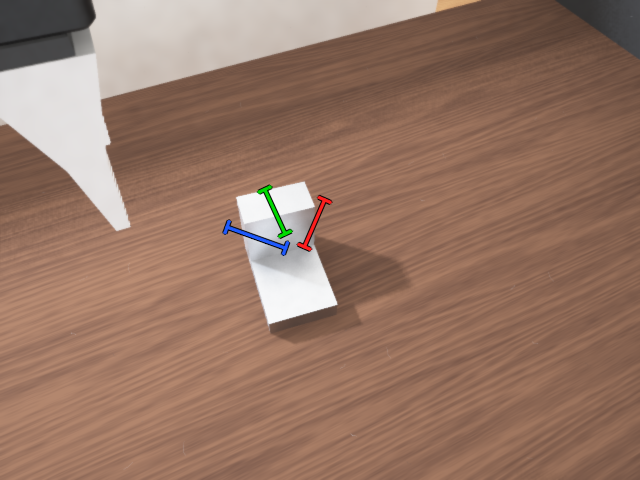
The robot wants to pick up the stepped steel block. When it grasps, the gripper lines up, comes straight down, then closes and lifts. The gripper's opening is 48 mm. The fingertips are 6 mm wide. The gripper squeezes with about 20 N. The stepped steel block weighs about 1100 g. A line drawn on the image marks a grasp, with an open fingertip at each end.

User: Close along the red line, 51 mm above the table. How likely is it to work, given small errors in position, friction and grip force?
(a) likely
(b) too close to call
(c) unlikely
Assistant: c
